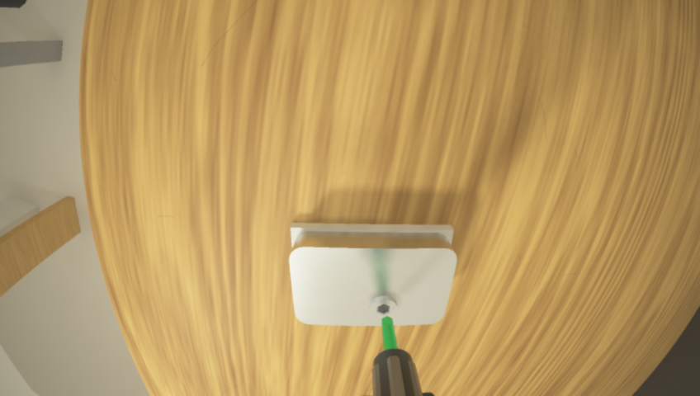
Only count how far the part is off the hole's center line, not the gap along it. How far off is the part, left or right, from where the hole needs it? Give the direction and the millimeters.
1.0 mm right
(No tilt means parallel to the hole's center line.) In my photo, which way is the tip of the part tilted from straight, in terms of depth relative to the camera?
Away from the camera
